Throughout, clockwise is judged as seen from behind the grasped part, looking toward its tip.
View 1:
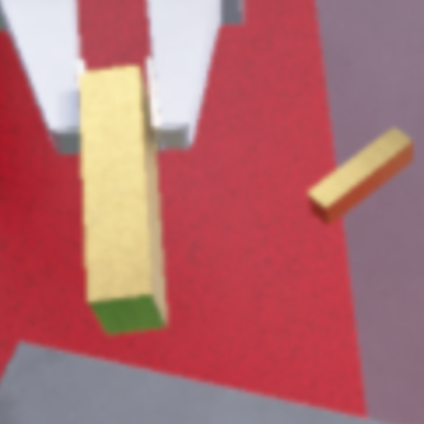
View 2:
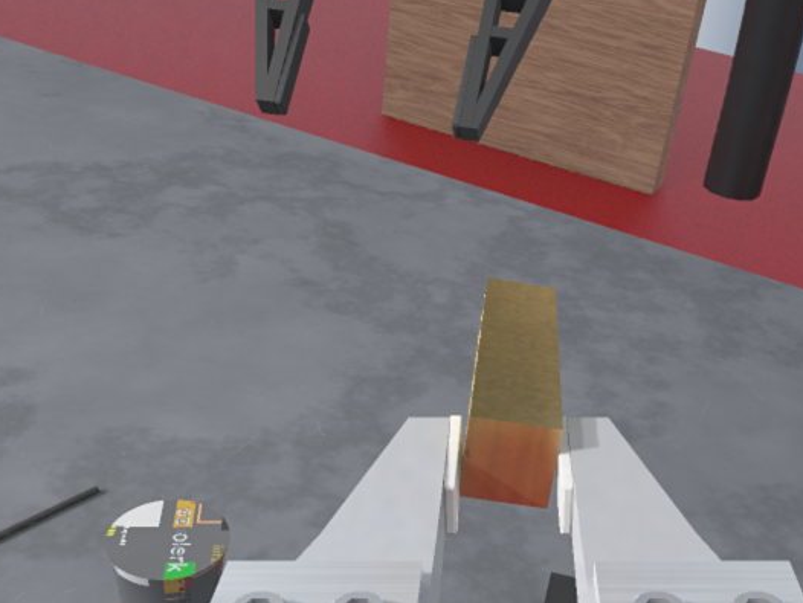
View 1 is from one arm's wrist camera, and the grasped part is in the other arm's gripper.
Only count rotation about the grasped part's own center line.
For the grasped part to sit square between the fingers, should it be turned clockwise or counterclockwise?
Counterclockwise

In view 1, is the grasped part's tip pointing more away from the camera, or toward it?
Toward
